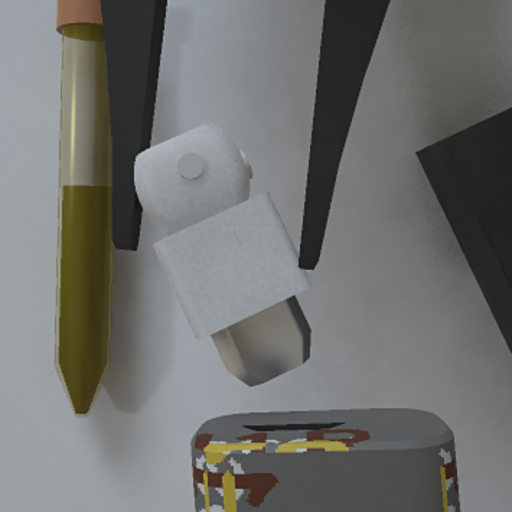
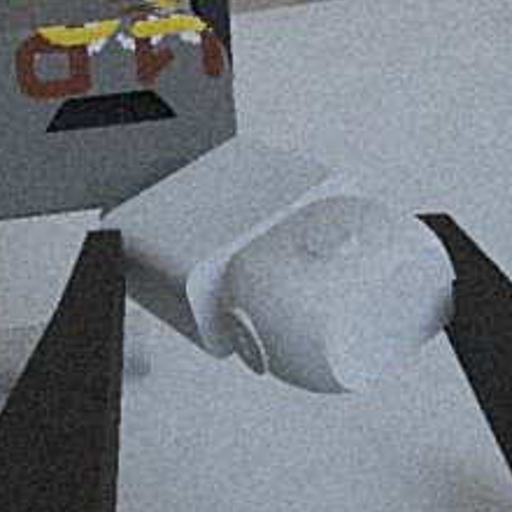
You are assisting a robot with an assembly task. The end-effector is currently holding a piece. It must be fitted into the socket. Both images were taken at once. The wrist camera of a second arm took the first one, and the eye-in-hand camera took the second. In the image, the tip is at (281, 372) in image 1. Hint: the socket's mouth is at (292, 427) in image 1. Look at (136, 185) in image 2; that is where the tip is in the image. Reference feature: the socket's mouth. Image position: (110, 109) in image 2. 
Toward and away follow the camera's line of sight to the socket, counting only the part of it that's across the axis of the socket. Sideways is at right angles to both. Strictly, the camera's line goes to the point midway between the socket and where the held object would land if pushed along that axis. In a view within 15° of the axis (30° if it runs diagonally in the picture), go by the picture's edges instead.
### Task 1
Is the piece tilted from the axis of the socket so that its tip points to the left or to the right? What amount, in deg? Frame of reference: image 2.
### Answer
left, 20 degrees
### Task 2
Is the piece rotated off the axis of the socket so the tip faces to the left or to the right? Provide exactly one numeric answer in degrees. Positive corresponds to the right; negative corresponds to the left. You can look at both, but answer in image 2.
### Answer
-20
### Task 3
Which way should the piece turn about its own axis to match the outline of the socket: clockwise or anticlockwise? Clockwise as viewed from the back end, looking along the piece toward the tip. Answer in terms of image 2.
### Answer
clockwise
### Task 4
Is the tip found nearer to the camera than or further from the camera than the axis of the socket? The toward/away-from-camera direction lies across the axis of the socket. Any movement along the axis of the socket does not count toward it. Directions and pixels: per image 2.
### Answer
further
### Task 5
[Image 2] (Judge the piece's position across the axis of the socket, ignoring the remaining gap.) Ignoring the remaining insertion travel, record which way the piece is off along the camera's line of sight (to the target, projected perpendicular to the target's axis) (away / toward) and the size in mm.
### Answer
Away, 7 mm
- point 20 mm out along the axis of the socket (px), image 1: (283, 304)
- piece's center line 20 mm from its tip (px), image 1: (233, 268)
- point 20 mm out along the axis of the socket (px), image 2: (134, 162)
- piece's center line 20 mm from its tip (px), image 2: (229, 233)
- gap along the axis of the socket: 8 mm
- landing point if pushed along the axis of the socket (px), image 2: (127, 164)
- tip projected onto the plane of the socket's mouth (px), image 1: (284, 417)
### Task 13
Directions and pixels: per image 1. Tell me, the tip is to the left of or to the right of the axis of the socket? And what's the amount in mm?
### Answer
left, 1 mm
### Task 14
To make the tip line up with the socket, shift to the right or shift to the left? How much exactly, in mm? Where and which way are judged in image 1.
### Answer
right, 1 mm
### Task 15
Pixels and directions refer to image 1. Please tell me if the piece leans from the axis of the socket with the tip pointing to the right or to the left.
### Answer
right
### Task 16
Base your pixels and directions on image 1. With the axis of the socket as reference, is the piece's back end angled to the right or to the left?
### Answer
left
